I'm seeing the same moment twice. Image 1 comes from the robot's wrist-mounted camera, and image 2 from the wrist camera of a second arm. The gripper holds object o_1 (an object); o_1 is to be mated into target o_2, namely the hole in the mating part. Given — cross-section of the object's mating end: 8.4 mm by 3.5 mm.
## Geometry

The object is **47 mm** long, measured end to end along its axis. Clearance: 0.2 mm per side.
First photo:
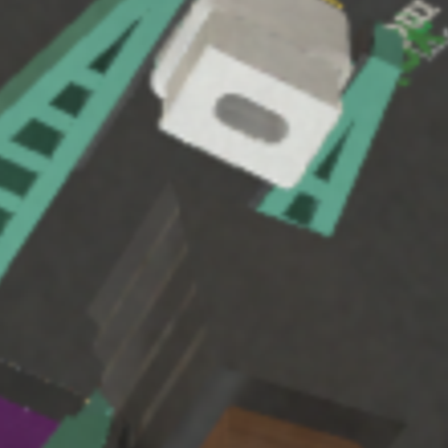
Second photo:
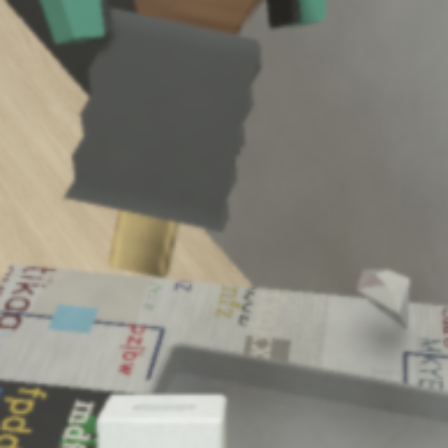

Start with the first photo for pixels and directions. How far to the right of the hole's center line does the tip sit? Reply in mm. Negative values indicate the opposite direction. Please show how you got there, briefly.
Tip at x=208, y=223, hole at x=251, y=119
Gap along the axis ≈ 19.5 mm
Pushed straight in, it lands at x=214, y=129
Its miss has a component of 37.2 px to the left
Scale that way ≈ 9.22 px/mm
Offset = 37.2 / 9.22 = 4.0 mm
So: -4.0

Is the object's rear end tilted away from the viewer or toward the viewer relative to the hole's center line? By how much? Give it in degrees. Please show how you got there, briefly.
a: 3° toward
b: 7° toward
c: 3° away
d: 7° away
If it were straight, the object would be seen about 31° from end-on
It's seen about 38° from end-on
Its rear end leans 38 - 31 = 7° away from the viewer, so its tip points toward the viewer
So: d

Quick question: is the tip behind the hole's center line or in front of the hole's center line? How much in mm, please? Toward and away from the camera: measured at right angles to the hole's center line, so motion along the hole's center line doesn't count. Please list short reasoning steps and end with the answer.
The first photo: tip at x=208, y=223, hole at x=251, y=119
The second photo: tip at x=138, y=270, hole at x=163, y=406
Let g be the gap along the axis, d the offset away from the first photo's camera, and s the offset to the right in the first photo
s ≈ -4.0 mm
In the first photo it looks 10.3 mm out along the axis: 0.47 g + 0.88 d + 0.02 s = 10.3
In the second photo it looks 17.9 mm out along the axis: 0.96 g - 0.27 d + 0.1 s = 17.9
Solving: g = 19.5 mm, d = 1.4 mm
So: behind, 1.4 mm

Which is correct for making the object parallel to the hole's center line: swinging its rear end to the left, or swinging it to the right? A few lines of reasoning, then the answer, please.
Tip at x=208, y=223
30 mm back along its center line: x=262, y=436
If it were straight, that would be at x=197, y=411
The difference has a component of 66.2 px to the right
At about 11.92 px/mm, that's 66.2 / 11.92 = 5.6 mm
Its rear end leans asin(5.6 / 30) = 11° that way, so its tip points to the left
So: left
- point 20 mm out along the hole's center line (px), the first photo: x=249, y=214
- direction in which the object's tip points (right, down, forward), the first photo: [-0.25, -0.45, 0.85]
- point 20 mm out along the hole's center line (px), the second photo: x=162, y=263
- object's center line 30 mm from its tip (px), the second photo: x=184, y=49
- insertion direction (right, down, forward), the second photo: [0.00, 1.00, 0.09]
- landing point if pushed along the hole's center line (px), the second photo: x=139, y=412

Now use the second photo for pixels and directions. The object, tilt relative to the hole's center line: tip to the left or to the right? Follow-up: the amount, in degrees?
left, 12°
